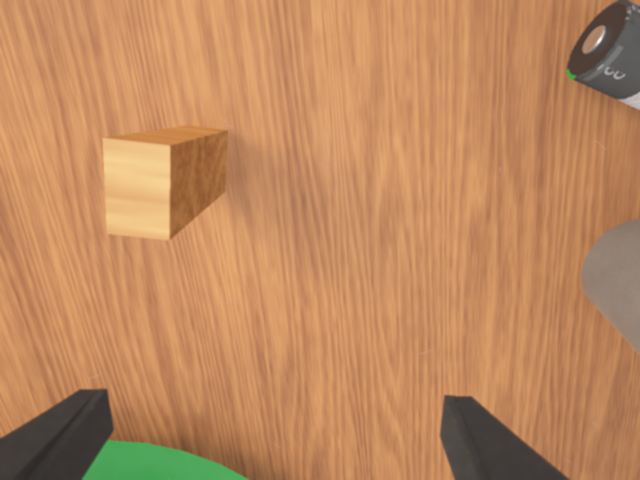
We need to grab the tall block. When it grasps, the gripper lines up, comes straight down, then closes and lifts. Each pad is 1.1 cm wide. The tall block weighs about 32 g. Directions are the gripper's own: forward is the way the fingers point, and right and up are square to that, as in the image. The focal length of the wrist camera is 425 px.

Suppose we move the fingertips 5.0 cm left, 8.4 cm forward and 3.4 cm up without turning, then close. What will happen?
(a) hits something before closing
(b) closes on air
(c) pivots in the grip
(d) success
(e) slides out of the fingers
d
